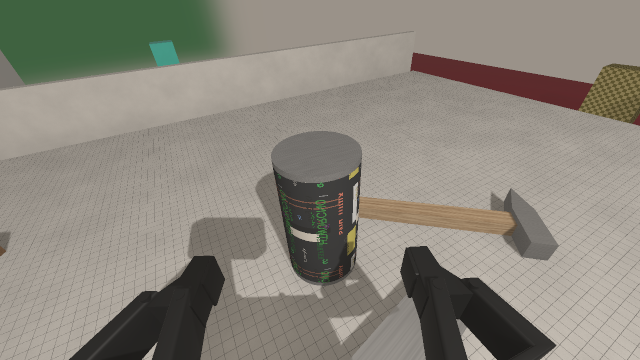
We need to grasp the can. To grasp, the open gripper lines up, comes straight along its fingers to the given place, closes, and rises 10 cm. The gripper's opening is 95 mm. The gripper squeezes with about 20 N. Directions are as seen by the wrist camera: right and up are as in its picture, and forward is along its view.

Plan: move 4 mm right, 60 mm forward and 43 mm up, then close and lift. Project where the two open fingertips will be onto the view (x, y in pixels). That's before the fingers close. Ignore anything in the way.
[257, 183] and [382, 177]

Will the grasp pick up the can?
Yes

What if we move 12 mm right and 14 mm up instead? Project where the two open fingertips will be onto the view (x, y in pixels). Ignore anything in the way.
[244, 240] and [426, 232]

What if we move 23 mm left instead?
[176, 267] and [358, 259]

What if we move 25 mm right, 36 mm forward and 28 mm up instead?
[278, 207] and [422, 200]

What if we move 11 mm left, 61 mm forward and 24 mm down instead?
[237, 271] and [361, 266]
